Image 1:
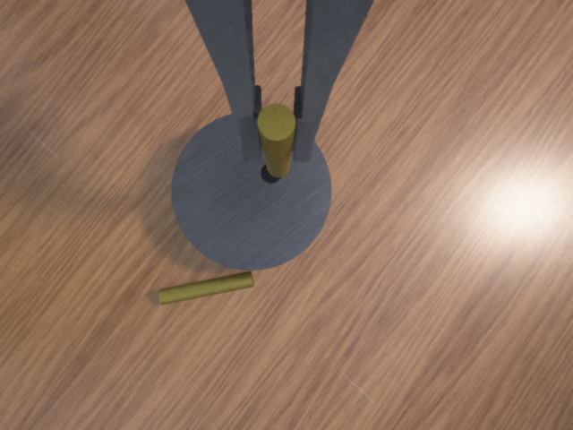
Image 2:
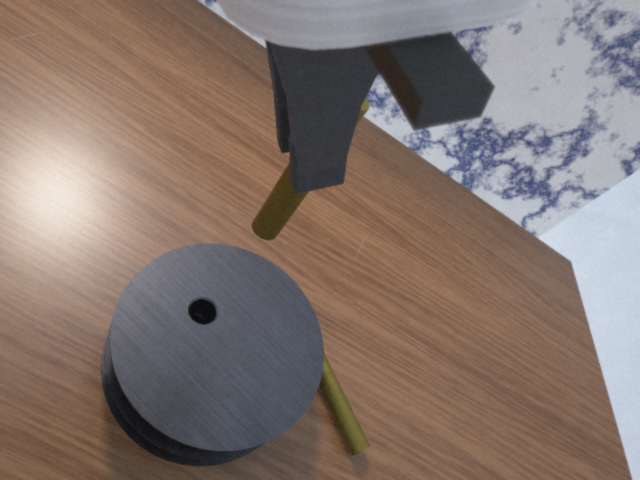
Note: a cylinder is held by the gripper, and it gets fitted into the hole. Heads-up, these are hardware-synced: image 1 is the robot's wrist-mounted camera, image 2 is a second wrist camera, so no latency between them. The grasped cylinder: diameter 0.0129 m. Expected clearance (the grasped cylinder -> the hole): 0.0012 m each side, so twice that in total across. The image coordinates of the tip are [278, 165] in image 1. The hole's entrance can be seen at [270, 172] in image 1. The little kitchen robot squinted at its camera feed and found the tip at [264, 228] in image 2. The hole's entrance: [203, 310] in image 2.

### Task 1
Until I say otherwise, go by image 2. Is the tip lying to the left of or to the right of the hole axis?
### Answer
right

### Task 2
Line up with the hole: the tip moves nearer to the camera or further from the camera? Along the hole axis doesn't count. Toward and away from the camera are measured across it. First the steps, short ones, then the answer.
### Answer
Tip at [264, 228], hole at [203, 310]
Gap along the axis ≈ 70.5 mm
Pushed straight in, it lands at [217, 300]
Its miss has a component of 15.7 px further from the camera
Scale that way ≈ 1.57 px/mm
Offset = 15.7 / 1.57 = 10.0 mm
So: nearer

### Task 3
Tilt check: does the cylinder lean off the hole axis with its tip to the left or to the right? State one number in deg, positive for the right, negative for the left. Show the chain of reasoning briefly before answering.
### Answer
Tip at [264, 228]
20 mm back along its center line: [283, 201]
If it were straight, that would be at [283, 200]
The difference has a component of 0.2 px to the right
At about 2.39 px/mm, that's 0.2 / 2.39 = 0.1 mm
Its upper end leans asin(0.1 / 20) = 0° that way
So: 0

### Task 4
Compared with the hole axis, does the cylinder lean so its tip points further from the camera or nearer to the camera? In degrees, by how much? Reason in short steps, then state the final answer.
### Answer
If it were straight, the cylinder would be seen about 44° from end-on
It's seen about 44° from end-on
Its upper end leans 44 - 44 = 0°
So: 0 degrees
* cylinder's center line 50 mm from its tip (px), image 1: [277, 141]
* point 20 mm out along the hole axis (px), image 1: [270, 167]
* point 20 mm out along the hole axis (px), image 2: [214, 293]
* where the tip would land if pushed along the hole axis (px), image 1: [278, 184]
